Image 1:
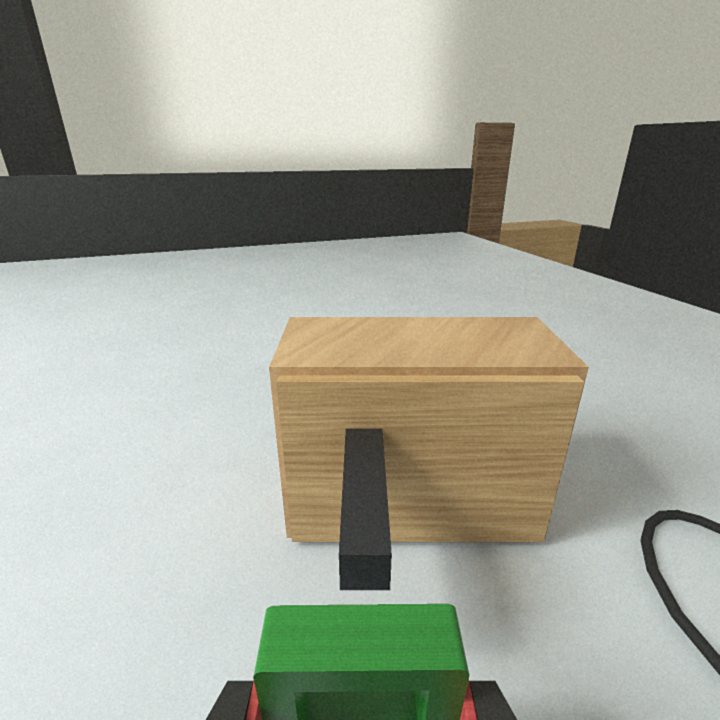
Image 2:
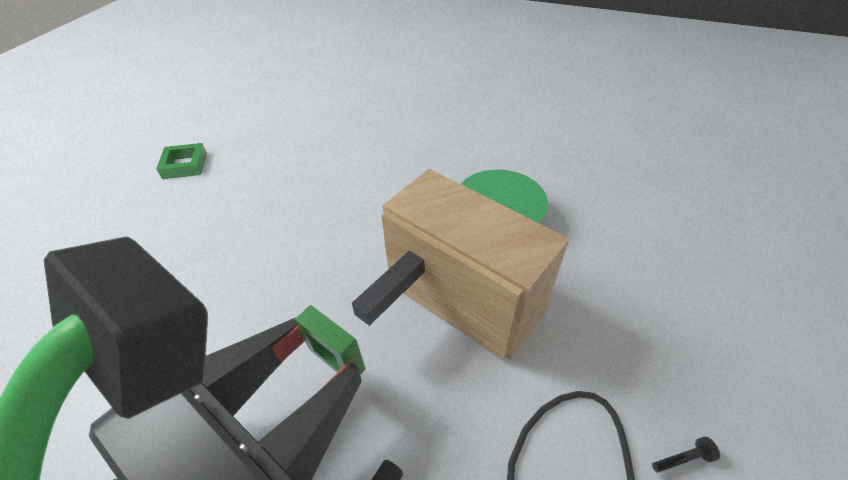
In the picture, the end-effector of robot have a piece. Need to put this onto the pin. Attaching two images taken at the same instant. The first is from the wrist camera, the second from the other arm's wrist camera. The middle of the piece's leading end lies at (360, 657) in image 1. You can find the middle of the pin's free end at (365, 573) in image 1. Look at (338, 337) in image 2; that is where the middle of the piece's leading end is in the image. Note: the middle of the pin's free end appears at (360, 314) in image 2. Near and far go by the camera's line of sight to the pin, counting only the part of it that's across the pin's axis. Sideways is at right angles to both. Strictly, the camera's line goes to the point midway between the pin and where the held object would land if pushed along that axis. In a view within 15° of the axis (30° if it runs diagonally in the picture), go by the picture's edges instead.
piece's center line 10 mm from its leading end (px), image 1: (361, 717)
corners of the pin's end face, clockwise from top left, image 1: (338, 555), (391, 555), (390, 590), (339, 590)
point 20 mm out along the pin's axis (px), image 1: (365, 666)
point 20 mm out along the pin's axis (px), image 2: (333, 339)
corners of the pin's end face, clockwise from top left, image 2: (351, 302), (367, 314), (369, 326), (354, 314)
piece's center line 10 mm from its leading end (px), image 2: (325, 351)
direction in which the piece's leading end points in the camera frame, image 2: [0.62, -0.61, 0.50]
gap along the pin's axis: 16.2 mm
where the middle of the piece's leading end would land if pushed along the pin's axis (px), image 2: (360, 317)
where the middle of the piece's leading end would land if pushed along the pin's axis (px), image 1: (361, 584)

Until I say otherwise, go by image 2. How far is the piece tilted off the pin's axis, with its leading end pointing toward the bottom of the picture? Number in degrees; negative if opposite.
-1

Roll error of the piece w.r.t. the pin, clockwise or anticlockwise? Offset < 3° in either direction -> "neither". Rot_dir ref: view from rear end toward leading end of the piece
neither

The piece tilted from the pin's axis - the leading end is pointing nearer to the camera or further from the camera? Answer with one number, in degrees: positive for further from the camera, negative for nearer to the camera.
-1

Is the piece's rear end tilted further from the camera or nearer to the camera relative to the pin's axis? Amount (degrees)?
further, 1°

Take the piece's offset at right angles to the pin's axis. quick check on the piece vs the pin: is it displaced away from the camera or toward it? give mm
away from the camera, 3.7 mm

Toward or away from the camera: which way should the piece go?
Toward the camera

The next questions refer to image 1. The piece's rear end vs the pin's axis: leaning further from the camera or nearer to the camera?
further
